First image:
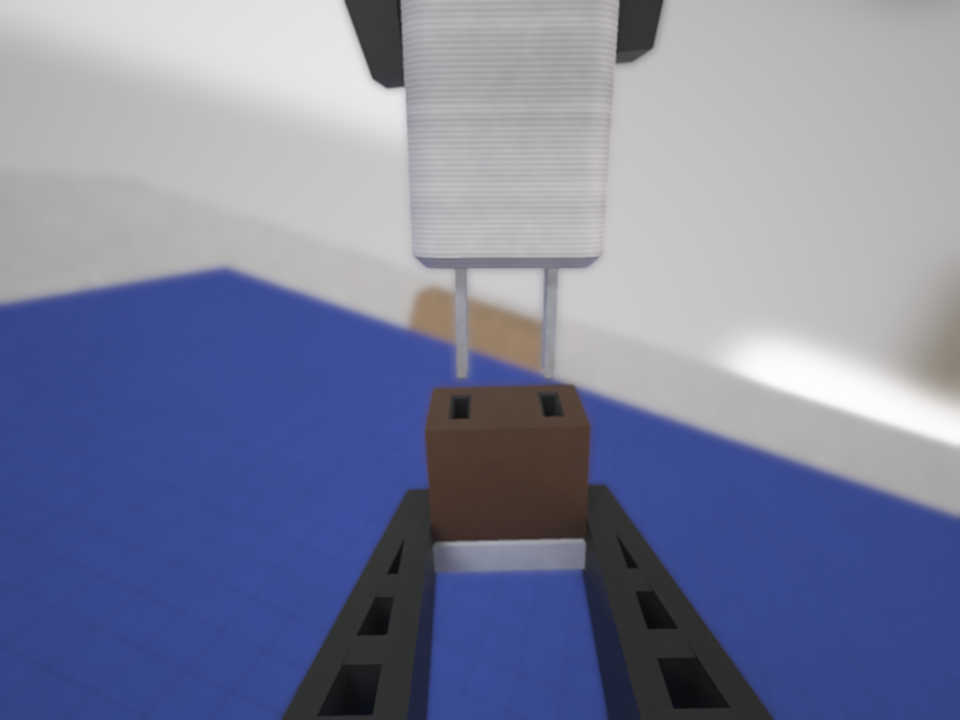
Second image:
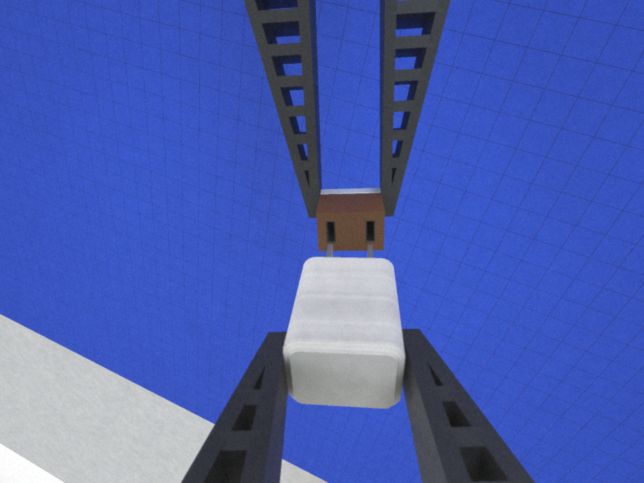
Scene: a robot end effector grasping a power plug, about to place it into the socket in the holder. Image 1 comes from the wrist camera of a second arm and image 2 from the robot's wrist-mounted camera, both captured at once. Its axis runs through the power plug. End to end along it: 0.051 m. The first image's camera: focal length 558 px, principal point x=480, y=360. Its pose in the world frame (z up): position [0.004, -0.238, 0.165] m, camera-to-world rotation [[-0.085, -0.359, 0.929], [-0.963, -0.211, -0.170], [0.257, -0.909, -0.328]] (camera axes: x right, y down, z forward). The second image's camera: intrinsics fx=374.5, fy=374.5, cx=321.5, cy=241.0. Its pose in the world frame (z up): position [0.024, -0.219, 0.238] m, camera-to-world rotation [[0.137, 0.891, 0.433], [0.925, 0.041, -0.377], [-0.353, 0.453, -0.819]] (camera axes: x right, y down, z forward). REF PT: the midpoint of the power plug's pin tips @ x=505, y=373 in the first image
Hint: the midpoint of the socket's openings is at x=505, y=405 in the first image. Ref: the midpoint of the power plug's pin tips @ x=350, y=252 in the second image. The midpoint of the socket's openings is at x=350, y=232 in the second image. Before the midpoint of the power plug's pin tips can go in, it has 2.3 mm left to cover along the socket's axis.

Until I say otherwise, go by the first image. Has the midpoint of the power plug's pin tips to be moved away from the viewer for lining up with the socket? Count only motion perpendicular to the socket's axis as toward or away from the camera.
no
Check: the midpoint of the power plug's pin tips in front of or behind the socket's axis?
behind
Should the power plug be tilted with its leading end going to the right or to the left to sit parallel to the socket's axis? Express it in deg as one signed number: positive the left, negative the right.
-1
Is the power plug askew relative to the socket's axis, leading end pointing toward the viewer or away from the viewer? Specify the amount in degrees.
toward, 4 degrees
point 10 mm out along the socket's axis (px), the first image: x=504, y=338
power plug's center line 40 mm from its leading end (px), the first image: x=507, y=78
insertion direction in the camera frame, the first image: [0.03, 0.93, 0.36]
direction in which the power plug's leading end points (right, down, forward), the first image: [0.01, 0.95, 0.31]
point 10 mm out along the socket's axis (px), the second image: x=350, y=246
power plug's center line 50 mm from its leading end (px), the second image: x=343, y=376
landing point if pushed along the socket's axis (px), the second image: x=350, y=249
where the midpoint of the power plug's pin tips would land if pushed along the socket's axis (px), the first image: x=505, y=387
